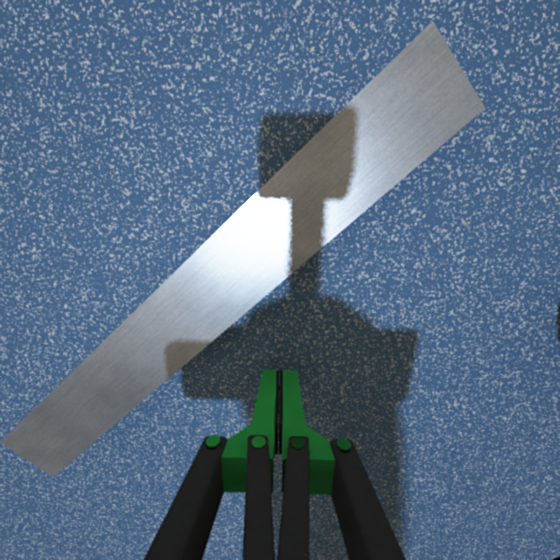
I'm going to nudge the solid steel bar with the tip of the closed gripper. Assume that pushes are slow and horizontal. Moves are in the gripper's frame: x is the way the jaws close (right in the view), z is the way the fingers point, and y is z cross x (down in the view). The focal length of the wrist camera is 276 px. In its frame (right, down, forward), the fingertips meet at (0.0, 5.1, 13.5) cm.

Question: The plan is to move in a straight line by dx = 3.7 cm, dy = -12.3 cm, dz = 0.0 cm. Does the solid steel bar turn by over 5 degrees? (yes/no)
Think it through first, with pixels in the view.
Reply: The push goes from (279, 383) to (390, 91).
In the view, it goes mostly up.
The center of mass is at (197, 303).
The push's line passes right of the center of mass.
Pushing up, right of the center of mass, turns it counterclockwise.
Answer: yes

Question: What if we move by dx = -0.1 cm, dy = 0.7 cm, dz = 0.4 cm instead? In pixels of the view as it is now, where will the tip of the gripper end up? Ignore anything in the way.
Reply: (276, 389)

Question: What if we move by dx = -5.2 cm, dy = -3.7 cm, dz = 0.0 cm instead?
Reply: (165, 312)
